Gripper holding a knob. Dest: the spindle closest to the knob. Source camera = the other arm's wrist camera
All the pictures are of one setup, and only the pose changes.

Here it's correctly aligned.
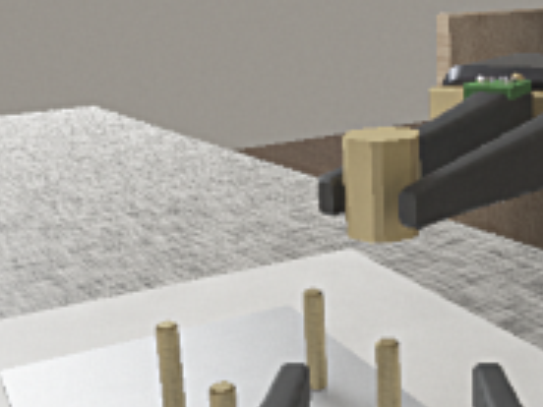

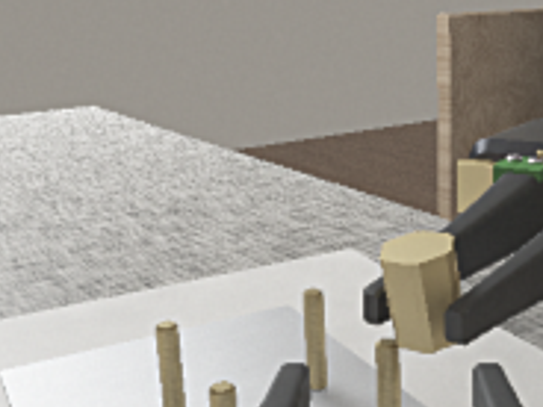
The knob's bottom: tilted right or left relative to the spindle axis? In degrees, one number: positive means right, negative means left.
8

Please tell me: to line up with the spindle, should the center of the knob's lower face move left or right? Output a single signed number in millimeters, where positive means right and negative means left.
-10.6

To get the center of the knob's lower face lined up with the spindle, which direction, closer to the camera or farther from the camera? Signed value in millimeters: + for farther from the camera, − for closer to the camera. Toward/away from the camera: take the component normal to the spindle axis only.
0.6

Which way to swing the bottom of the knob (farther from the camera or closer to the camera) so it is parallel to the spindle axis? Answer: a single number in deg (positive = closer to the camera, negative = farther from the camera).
7
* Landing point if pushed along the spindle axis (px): (431, 341)

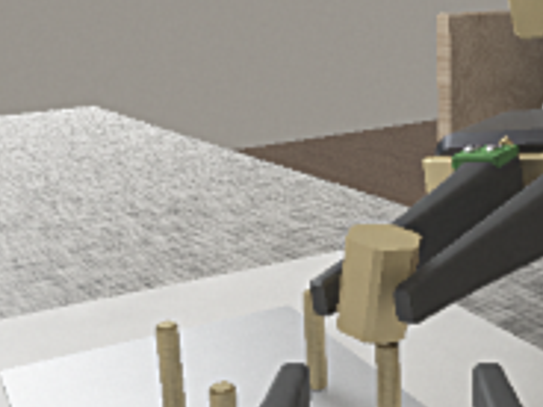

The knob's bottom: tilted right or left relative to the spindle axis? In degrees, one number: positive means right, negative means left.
-8

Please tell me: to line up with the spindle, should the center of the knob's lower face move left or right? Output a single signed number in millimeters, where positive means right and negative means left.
3.4

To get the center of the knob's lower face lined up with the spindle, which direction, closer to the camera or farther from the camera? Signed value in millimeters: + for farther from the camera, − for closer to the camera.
0.7

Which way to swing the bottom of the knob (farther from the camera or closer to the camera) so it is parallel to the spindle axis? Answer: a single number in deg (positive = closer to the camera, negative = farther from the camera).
3
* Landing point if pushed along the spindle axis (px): (373, 342)
